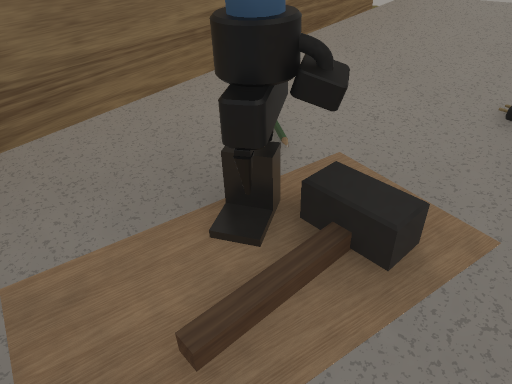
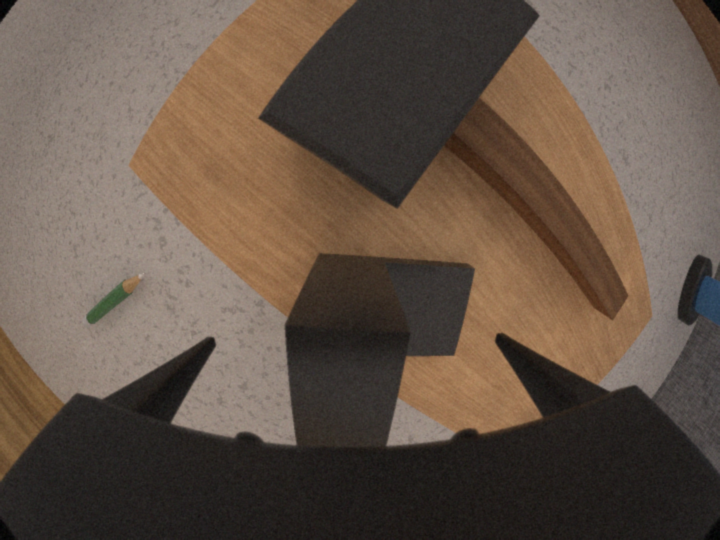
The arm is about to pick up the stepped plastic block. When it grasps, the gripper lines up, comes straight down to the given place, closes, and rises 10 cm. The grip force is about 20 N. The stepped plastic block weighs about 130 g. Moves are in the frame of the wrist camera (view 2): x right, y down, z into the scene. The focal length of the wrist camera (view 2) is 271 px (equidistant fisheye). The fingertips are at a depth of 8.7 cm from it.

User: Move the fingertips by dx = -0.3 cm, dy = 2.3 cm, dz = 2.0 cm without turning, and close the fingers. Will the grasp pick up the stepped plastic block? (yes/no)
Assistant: yes

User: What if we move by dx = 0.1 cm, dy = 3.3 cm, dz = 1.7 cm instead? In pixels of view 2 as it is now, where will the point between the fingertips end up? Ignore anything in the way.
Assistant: (359, 408)

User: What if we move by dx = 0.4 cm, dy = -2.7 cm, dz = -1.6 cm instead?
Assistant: (370, 264)

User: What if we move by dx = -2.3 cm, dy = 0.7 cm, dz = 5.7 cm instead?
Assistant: (314, 329)
